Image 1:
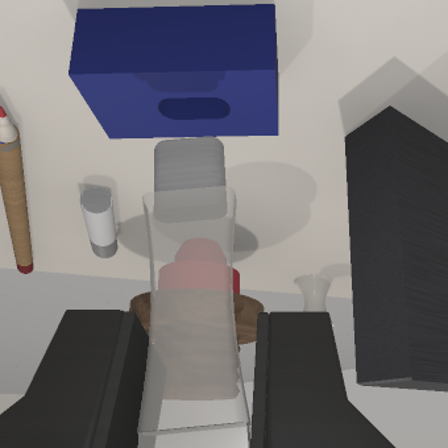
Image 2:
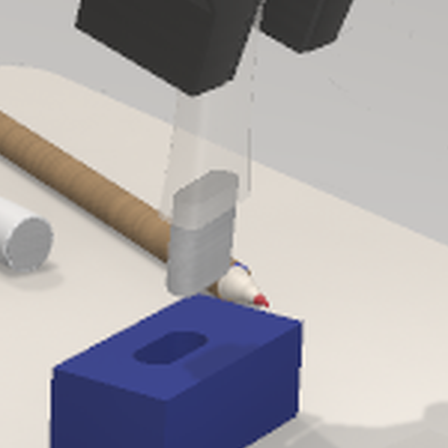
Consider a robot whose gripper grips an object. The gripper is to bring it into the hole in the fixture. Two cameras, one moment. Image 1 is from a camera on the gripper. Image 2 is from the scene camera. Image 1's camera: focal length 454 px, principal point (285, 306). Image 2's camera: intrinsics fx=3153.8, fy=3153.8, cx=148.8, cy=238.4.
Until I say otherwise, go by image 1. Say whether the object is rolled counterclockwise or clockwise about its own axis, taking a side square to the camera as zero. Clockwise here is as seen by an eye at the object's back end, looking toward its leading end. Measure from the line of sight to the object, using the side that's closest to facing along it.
Counterclockwise
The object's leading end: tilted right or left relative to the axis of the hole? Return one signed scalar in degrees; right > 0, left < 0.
-3
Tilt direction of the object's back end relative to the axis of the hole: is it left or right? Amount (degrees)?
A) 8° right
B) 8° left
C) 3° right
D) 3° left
C
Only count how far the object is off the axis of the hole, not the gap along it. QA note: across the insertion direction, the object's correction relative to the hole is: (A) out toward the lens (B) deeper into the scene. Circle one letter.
B
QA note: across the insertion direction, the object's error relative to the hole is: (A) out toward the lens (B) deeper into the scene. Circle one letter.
A
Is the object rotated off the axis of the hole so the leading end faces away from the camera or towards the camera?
Away
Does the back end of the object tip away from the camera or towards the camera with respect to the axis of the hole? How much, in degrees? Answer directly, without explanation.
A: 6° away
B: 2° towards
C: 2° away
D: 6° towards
D
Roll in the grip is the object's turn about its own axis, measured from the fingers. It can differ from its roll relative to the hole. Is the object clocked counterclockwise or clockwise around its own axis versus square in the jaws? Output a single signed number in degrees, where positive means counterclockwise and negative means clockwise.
0
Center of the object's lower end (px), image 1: (189, 146)
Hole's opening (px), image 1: (194, 109)
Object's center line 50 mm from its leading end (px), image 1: (195, 400)
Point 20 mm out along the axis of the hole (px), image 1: (190, 193)
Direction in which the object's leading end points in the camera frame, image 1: [-0.09, -0.93, 0.35]
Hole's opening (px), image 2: (170, 347)
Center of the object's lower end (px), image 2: (197, 279)
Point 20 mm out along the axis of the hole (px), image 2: (177, 223)
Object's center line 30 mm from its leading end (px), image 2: (214, 97)
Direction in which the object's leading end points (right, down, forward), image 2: [-0.07, 0.89, 0.46]
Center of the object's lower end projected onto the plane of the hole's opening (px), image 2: (193, 355)
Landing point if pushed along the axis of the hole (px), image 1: (192, 94)
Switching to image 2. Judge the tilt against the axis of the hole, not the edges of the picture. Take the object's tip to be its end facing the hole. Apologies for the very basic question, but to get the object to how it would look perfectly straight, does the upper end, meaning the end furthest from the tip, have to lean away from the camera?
Yes
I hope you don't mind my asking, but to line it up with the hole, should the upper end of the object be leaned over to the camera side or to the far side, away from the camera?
Far side
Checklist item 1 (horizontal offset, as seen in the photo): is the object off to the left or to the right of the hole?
Right
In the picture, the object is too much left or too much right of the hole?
Too much right
